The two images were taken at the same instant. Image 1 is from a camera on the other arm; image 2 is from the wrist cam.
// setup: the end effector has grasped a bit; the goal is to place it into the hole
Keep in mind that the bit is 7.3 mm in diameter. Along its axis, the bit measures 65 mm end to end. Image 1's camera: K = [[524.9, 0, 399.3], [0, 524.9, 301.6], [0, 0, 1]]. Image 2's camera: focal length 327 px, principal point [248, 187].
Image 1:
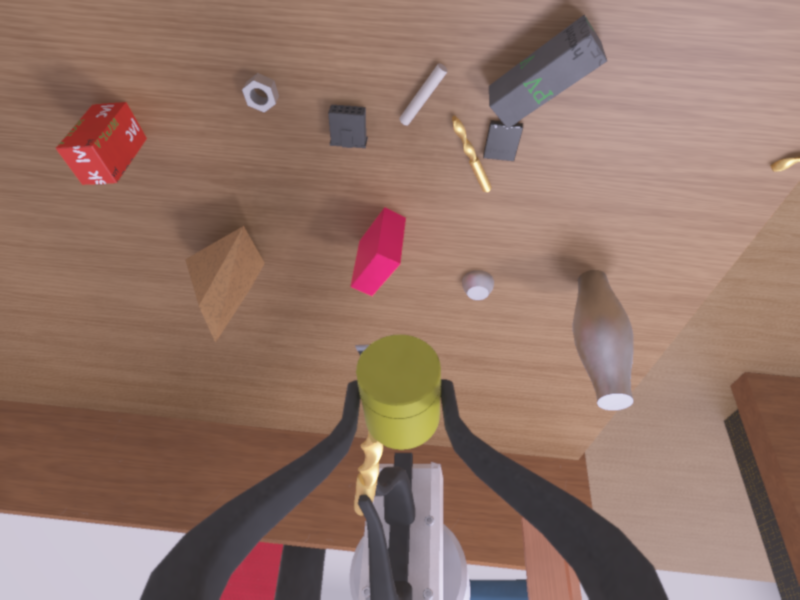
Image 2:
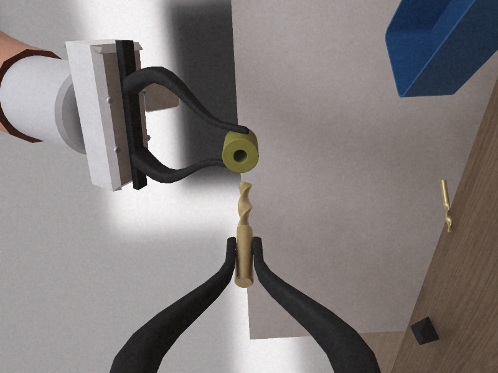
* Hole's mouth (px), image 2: [240, 156]
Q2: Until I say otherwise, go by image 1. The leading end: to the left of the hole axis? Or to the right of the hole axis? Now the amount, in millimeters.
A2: Left, 9.0 mm
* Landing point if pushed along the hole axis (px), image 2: [245, 171]
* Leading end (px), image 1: [373, 432]
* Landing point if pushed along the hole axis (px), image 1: [369, 405]
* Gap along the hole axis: 16.7 mm
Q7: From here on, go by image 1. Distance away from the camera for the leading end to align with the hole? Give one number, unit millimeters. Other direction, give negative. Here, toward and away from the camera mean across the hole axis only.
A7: -4.5
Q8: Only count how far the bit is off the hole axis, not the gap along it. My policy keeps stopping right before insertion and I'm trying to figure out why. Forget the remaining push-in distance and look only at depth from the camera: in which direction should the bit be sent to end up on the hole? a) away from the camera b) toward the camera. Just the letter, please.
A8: b
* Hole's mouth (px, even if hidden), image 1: [402, 414]
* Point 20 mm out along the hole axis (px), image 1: [404, 446]
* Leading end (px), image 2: [245, 184]
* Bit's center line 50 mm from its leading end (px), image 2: [244, 254]
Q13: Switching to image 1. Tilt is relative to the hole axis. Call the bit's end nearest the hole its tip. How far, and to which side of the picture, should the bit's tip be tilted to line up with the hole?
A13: 8° to the left
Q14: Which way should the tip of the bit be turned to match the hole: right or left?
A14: Left
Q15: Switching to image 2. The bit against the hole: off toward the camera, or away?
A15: away
